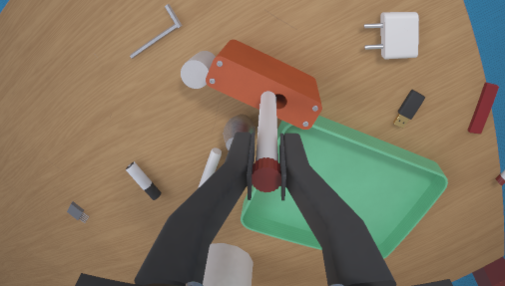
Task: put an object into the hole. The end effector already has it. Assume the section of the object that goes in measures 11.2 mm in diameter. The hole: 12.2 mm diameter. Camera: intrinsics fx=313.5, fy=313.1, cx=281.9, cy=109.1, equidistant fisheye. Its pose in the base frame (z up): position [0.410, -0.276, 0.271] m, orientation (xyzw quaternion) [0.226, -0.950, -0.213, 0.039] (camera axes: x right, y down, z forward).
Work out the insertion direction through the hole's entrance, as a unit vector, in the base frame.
[0.00, 0.00, -1.00]
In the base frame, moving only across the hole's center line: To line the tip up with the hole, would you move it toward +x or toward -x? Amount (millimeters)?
8 mm -x
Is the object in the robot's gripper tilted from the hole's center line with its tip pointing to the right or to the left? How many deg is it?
3 deg left
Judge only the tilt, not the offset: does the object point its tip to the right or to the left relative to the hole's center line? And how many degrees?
3 deg left
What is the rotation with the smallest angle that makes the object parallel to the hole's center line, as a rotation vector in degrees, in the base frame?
[-3, 2, 0]
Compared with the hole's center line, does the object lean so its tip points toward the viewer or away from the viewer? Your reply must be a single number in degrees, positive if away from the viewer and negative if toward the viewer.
+2
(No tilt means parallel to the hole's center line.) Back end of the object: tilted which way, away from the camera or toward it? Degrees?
Toward the camera, 2°
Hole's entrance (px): (278, 101)
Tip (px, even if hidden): (268, 97)
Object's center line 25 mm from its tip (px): (268, 111)
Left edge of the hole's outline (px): (270, 100)
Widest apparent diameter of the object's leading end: 14 px
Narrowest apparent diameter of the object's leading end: 13 px
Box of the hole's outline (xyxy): [270, 94, 286, 109]
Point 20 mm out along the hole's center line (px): (277, 113)
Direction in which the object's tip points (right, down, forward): [-0.03, -0.39, 0.92]
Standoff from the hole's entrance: 0 mm
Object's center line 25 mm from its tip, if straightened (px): (266, 112)
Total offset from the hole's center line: 8 mm
